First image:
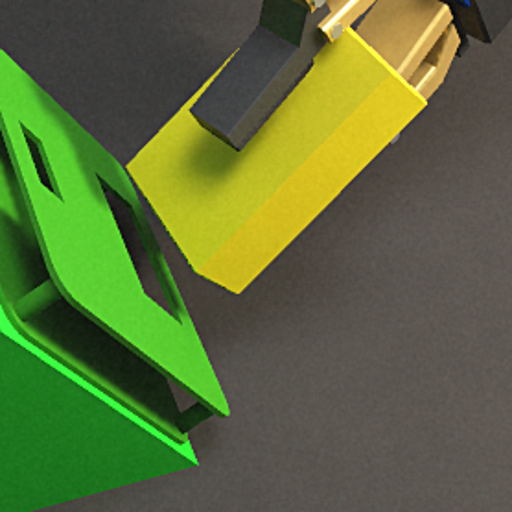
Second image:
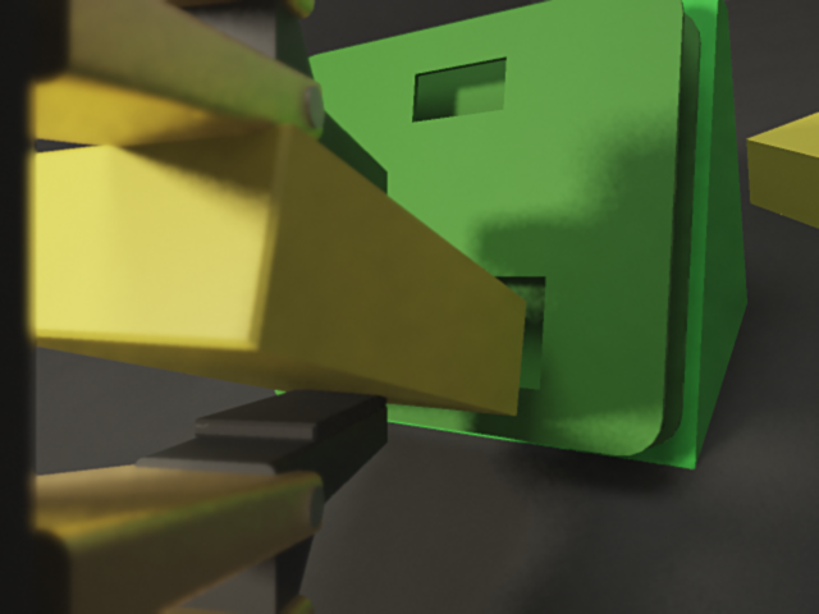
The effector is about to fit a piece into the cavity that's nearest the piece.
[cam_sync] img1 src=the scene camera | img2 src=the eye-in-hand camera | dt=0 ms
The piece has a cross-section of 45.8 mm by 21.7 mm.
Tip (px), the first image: (178, 230)
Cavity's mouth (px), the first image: (137, 246)
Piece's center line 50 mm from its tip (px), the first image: (296, 109)
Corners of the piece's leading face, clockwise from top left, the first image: (126, 170), (165, 193), (234, 293), (194, 272)
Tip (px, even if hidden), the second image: (413, 352)
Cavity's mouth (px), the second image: (442, 327)
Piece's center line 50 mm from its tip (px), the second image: (259, 295)
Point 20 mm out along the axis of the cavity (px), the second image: (388, 323)
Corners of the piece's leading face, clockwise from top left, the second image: (328, 301), (523, 305), (514, 412), (315, 393)
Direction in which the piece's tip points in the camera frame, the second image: [0.44, 0.22, 0.87]
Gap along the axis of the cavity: 11.9 mm
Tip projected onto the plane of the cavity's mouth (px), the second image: (444, 352)
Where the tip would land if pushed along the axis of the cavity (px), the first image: (145, 252)
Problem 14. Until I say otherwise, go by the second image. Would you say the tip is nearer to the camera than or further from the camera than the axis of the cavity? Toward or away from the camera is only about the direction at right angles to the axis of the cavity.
Nearer
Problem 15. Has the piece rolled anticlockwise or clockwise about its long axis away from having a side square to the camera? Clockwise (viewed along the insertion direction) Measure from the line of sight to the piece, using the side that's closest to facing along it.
Anticlockwise
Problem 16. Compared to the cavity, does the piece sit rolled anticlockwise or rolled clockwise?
Anticlockwise
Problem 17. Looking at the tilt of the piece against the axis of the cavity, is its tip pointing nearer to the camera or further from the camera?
Further
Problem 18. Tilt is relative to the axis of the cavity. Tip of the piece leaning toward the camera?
No
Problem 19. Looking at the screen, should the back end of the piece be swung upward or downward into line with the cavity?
downward
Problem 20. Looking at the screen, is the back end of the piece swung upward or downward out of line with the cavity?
upward
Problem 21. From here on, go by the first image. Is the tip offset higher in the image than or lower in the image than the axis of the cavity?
Lower
